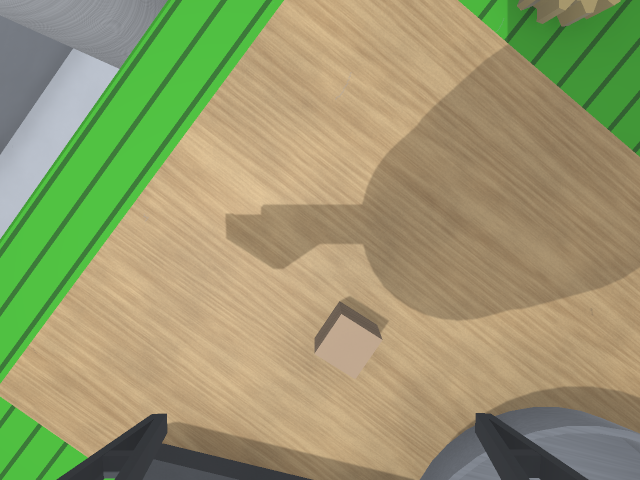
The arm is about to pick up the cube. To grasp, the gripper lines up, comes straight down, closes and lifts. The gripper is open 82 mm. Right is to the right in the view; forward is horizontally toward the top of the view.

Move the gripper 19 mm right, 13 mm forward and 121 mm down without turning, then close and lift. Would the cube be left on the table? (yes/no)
yes
